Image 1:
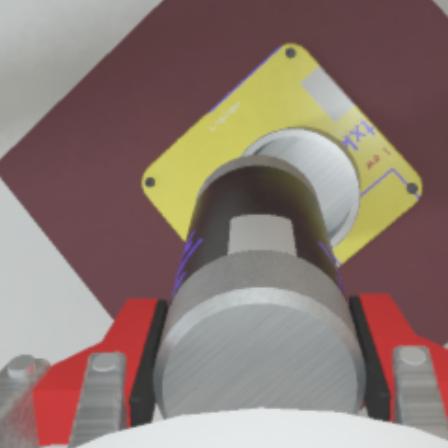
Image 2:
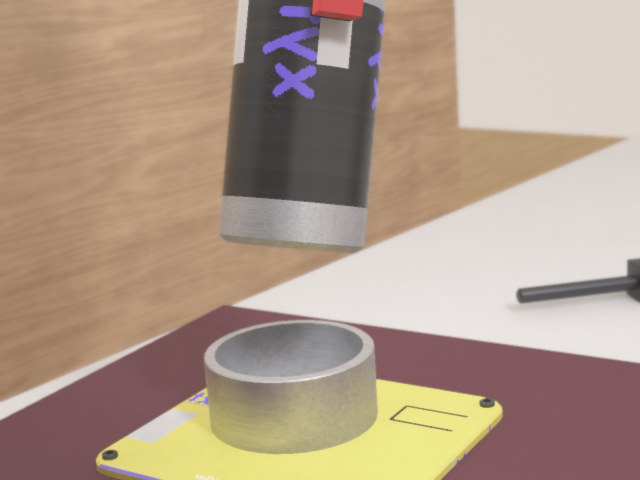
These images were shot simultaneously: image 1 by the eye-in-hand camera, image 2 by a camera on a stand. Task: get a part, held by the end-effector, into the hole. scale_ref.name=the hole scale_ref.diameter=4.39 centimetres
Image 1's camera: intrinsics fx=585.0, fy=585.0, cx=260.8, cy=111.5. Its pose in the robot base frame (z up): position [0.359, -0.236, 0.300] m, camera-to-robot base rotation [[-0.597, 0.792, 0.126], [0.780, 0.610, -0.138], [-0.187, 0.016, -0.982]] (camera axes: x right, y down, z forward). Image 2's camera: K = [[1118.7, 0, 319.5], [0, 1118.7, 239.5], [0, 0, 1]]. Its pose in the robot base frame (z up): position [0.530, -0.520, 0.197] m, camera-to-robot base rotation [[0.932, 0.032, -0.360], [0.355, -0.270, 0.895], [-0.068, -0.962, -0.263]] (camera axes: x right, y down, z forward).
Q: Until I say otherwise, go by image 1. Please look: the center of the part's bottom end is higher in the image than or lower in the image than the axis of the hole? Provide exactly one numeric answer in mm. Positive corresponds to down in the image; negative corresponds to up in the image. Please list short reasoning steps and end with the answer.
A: Leading end at (257, 212), hole at (293, 194)
Gap along the axis ≈ 32.8 mm
Pushed straight in, it lands at (273, 196)
Its miss has a component of 2.9 px down in the image
Scale that way ≈ 2.62 px/mm
Offset = 2.9 / 2.62 = 1.1 mm
=> 1.1
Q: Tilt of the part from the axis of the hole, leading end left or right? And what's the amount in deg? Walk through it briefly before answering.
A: Leading end at (257, 212)
50 mm back along its center line: (258, 294)
If it were straight, that would be at (217, 250)
The difference has a component of 39.2 px right
At about 4.01 px/mm, that's 39.2 / 4.01 = 9.8 mm
Its tail end leans asin(9.8 / 50) = 11° that way, so its leading end points left
=> Left, 11°
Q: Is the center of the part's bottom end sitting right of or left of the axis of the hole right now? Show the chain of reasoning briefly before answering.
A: Leading end at (257, 212), hole at (293, 194)
Gap along the axis ≈ 32.8 mm
Pushed straight in, it lands at (273, 196)
Its miss has a component of 20.0 px left
Scale that way ≈ 2.6 px/mm
Offset = 20.0 / 2.6 = 7.7 mm
=> Left
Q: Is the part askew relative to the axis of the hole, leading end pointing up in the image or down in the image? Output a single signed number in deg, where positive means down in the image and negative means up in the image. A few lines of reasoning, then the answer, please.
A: Leading end at (257, 212)
50 mm back along its center line: (258, 294)
If it were straight, that would be at (217, 250)
The difference has a component of 44.6 px down in the image
At about 4.09 px/mm, that's 44.6 / 4.09 = 10.9 mm
Its tail end leans asin(10.9 / 50) = 13° that way, so its leading end points up in the image
=> -13
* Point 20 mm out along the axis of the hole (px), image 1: (286, 203)
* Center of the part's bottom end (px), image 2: (290, 247)
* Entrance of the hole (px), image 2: (288, 348)
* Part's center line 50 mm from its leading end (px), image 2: (306, 68)
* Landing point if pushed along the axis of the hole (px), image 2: (299, 356)
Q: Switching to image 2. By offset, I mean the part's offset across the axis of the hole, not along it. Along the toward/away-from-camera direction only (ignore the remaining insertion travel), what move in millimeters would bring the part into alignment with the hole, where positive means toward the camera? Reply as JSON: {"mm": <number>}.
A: {"mm": -7.2}
